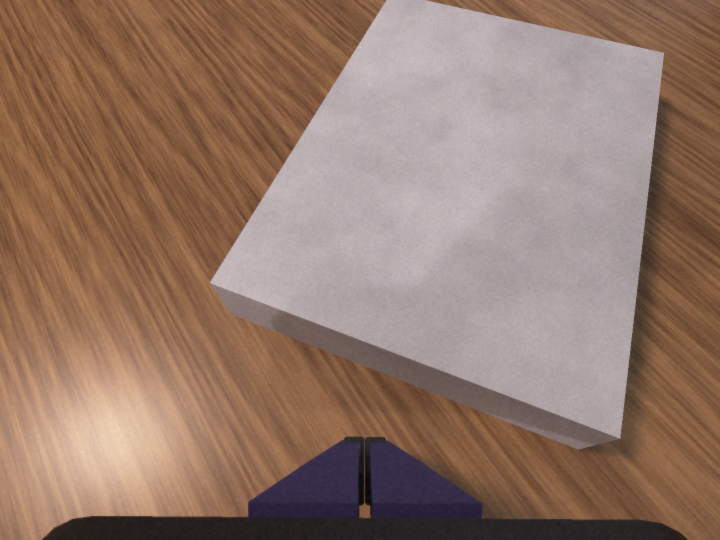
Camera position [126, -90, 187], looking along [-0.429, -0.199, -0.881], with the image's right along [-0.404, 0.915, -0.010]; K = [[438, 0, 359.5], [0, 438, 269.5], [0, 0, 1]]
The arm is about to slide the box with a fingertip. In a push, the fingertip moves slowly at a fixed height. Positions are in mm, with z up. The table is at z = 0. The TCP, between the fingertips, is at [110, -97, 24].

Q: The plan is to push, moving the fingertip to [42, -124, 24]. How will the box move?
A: It slides, and turns clockwise by about 10° (seen from above).
